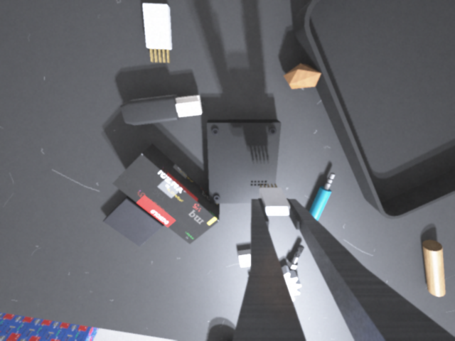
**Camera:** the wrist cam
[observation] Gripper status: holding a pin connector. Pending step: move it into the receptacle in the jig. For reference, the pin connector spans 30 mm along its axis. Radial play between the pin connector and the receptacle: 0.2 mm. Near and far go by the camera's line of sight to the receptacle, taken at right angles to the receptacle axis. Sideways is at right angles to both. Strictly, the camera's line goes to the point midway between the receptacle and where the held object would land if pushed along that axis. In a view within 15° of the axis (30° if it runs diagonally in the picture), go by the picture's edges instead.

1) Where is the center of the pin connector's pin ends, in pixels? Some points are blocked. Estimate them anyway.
(267, 185)
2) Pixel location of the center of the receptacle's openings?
(258, 183)
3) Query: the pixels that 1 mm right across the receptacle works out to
1.4
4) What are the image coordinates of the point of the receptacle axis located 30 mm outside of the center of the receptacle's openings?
(266, 205)
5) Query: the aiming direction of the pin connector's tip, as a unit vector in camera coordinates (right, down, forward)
[-0.02, -0.38, 0.93]
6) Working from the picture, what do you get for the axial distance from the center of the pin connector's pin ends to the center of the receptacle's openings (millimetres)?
11 mm
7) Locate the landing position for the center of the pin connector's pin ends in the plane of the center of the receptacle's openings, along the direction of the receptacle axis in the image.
(264, 178)
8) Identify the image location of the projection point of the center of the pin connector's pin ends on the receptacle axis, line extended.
(261, 190)
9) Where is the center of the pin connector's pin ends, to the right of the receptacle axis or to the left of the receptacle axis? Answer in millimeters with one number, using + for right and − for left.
+5
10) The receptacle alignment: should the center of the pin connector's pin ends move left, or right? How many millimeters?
Left, 5 mm
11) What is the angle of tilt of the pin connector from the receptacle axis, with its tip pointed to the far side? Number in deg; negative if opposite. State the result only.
0
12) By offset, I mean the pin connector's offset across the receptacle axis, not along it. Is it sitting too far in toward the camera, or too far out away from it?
Too far in toward the camera
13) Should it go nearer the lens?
No
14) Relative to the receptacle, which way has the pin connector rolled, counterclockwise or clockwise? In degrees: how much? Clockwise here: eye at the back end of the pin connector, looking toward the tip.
0 degrees
